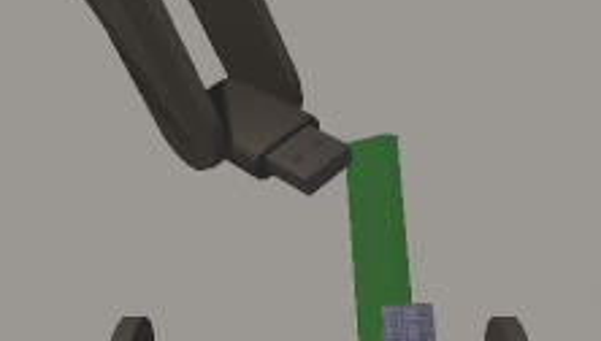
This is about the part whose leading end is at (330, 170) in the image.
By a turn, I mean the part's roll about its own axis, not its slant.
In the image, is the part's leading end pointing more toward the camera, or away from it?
toward
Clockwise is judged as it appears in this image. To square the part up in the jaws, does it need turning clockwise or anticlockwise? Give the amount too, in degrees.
clockwise, 5 degrees
